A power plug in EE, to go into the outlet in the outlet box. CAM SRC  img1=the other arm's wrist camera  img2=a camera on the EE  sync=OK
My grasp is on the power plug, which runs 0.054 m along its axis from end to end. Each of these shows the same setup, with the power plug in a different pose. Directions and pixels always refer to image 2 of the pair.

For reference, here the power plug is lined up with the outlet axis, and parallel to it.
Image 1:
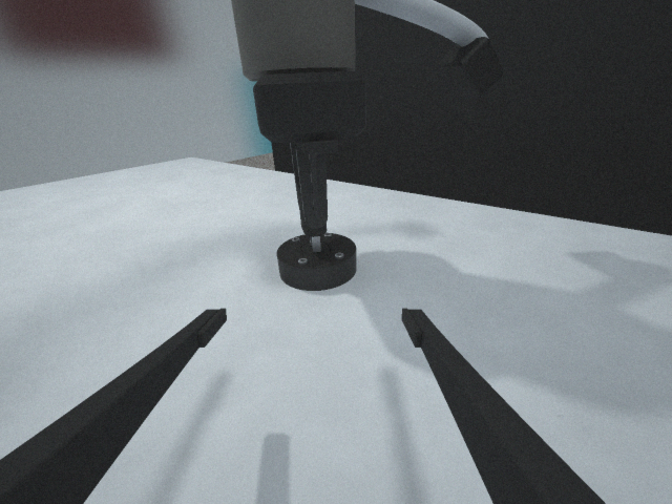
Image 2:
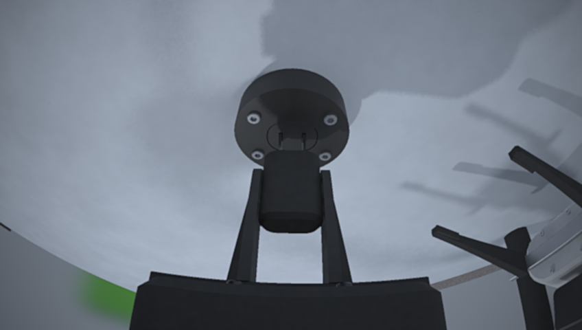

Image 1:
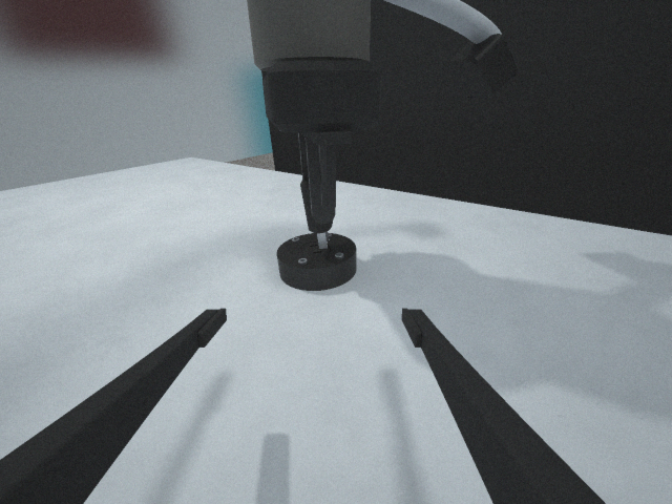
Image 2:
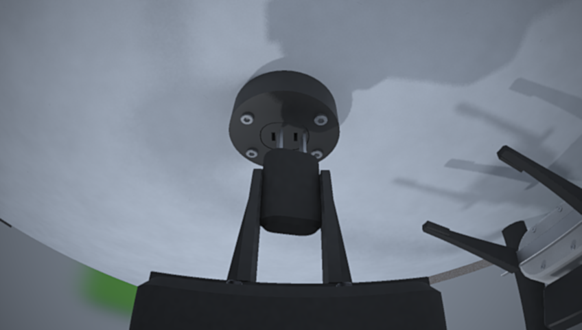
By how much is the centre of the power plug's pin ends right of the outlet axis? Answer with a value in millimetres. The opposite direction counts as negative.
+3.7

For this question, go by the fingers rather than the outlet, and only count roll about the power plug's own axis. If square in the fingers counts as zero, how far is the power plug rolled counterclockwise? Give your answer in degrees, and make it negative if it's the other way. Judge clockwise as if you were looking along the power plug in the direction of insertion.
-18

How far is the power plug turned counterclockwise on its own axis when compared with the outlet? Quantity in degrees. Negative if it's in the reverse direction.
-18

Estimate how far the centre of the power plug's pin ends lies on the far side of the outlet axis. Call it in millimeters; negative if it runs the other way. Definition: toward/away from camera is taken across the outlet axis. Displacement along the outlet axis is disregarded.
-6.8

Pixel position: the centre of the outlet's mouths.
[284, 136]

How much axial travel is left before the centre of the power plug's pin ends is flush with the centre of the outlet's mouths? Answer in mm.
4.5 mm

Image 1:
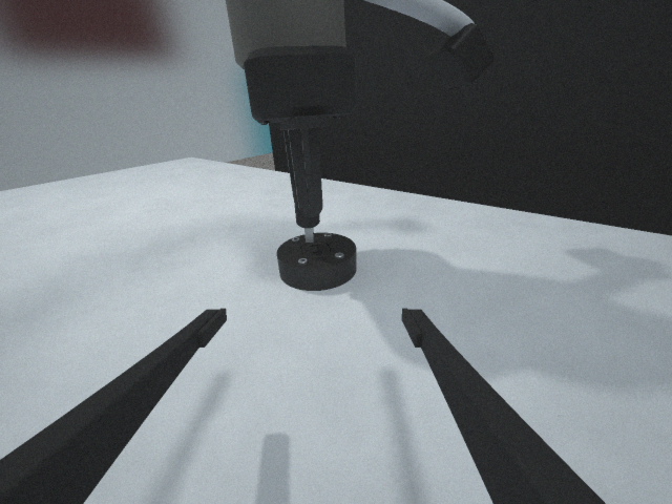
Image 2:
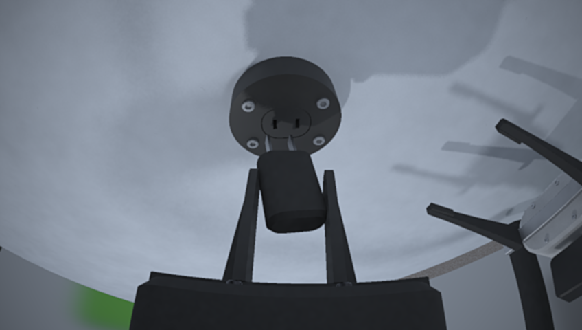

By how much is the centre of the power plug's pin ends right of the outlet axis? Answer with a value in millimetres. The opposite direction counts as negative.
-4.9

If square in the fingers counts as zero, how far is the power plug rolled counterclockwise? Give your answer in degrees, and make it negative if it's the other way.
-11

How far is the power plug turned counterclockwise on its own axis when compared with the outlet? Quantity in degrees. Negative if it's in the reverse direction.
-11

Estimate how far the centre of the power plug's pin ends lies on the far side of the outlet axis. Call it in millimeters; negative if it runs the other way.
+3.0

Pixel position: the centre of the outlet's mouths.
[286, 123]

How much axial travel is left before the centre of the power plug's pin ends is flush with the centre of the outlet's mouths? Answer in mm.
7.9 mm

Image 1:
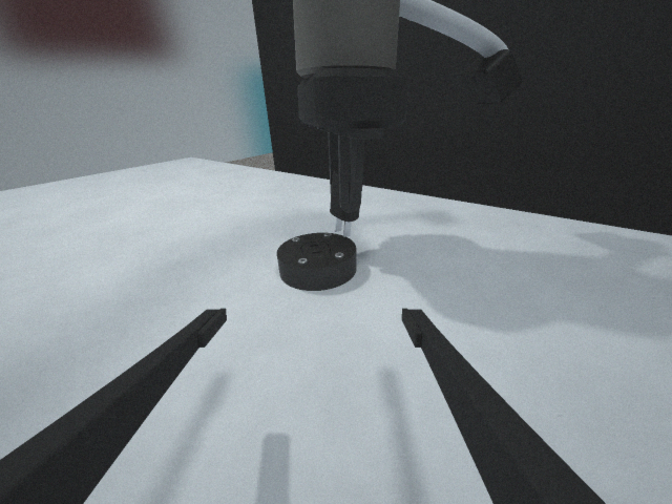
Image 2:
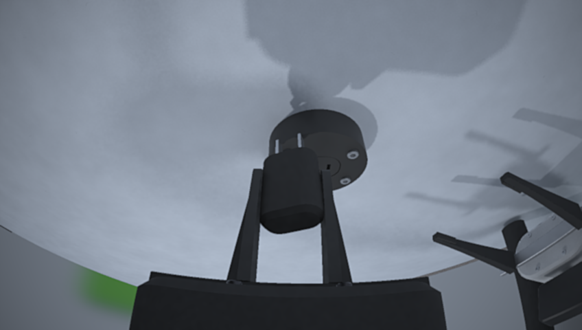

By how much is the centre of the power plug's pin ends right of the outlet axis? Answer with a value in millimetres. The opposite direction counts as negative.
-16.0

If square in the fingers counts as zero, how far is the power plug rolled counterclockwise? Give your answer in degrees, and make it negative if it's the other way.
+20

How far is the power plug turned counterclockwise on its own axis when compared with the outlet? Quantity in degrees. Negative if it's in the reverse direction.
+20

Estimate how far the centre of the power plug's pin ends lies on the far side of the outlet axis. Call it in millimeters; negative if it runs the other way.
-28.4

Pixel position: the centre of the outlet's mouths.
[318, 167]

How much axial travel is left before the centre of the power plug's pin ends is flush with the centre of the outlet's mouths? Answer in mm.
1.2 mm

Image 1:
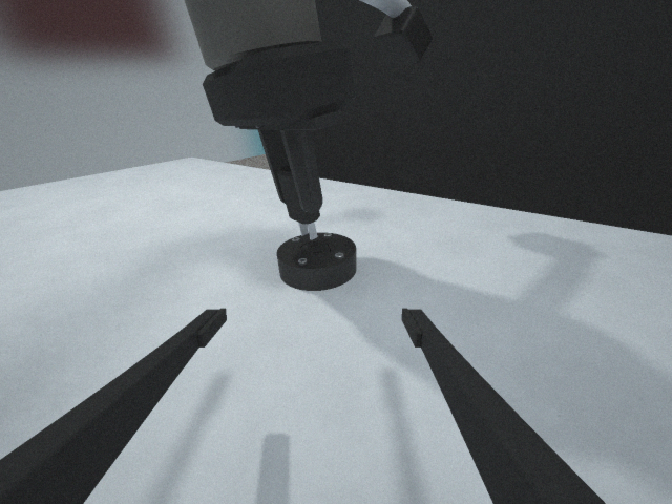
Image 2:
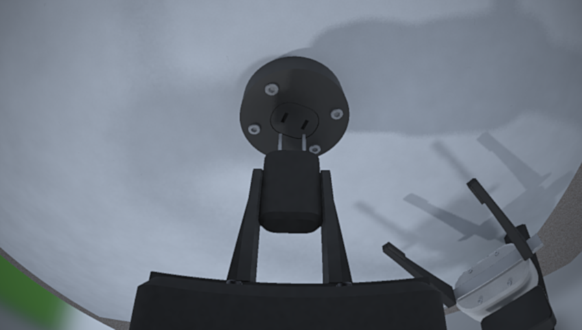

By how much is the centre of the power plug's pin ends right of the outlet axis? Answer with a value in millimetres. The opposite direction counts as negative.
-2.0

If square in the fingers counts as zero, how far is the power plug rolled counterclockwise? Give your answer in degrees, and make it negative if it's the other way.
0

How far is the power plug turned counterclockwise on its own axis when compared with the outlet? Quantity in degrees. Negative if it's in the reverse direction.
+23

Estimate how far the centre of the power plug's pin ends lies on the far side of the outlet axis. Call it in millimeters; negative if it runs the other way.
+3.3

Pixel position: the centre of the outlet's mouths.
[294, 121]

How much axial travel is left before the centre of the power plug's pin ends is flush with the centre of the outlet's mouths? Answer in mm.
11.2 mm
